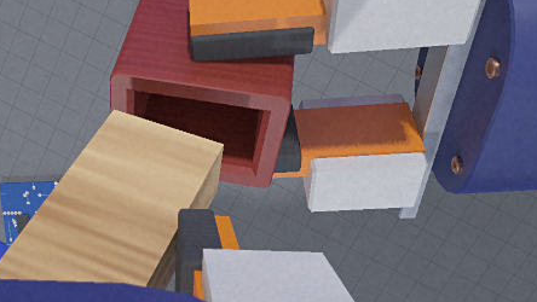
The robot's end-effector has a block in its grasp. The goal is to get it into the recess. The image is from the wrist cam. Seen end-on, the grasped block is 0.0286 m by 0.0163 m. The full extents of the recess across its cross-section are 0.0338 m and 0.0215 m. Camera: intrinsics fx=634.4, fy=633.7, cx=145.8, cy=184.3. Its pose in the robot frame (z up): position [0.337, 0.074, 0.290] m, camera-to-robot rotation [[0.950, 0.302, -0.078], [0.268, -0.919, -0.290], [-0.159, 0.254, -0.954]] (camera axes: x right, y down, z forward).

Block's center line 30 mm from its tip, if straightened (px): (142, 244)
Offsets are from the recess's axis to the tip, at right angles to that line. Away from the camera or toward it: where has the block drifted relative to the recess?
Toward it
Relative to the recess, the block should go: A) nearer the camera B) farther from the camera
B
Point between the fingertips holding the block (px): (78, 258)
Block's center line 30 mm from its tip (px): (112, 235)
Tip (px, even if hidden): (167, 149)
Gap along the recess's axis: 13.0 mm
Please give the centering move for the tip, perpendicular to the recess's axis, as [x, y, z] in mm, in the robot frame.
[5.9, -4.4, -3.4]
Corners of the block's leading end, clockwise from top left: (117, 110), (221, 143), (216, 186), (119, 153)
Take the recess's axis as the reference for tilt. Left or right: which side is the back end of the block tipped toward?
Left
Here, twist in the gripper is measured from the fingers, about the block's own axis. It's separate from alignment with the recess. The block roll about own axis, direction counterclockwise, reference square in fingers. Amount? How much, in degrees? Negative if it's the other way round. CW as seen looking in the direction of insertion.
0
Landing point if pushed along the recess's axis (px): (176, 114)
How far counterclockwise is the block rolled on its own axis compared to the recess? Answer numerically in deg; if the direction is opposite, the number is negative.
1
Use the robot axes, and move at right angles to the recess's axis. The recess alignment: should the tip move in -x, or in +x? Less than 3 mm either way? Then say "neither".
+x
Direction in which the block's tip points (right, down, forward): [0.42, -0.67, 0.61]
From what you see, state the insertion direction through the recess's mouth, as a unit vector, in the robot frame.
[-0.08, 0.54, -0.84]
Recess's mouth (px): (193, 134)
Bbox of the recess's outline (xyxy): [132, 94, 263, 172]
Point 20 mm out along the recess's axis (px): (181, 189)
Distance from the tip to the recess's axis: 8.1 mm
